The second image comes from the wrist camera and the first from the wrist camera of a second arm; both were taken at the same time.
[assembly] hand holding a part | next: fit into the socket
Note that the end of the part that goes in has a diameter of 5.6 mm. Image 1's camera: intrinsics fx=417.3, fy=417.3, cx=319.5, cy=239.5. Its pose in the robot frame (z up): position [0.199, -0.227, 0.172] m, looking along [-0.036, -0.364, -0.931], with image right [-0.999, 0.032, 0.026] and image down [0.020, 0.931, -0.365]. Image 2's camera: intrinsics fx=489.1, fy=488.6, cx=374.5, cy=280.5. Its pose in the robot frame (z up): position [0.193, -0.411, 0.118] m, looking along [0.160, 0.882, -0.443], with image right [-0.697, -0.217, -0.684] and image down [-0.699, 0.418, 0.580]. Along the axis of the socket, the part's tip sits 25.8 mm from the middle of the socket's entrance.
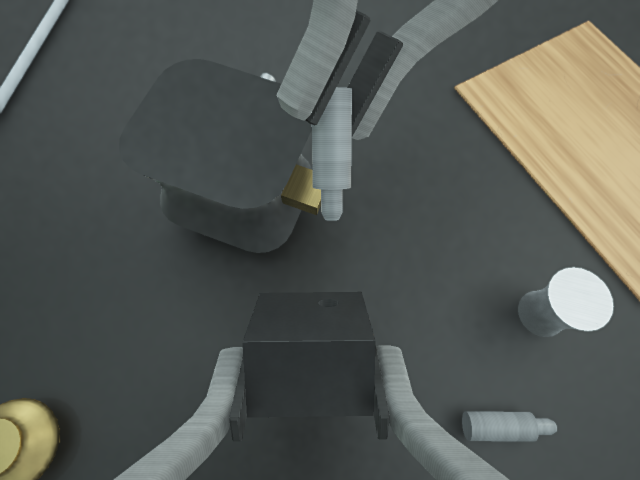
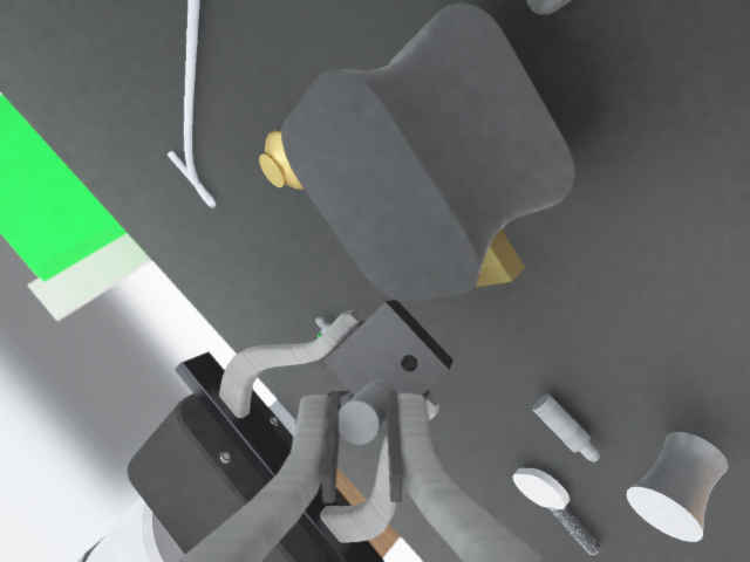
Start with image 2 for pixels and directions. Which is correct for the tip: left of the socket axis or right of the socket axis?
Left
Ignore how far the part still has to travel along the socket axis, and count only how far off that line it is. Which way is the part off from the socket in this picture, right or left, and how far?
Left, 3 mm
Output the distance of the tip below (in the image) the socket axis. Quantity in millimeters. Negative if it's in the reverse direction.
4
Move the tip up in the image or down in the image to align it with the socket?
Up
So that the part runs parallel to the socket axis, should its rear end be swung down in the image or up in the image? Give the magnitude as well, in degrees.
0°
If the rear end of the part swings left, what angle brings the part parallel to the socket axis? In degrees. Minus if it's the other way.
0
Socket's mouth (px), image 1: (328, 302)
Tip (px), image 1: (331, 219)
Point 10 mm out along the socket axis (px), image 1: (328, 270)
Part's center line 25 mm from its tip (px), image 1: (331, 121)
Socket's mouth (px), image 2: (409, 363)
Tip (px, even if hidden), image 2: (386, 391)
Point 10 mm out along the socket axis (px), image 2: (404, 368)
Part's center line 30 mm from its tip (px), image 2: (360, 419)
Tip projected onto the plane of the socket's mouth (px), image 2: (401, 374)
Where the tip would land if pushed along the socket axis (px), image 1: (332, 309)
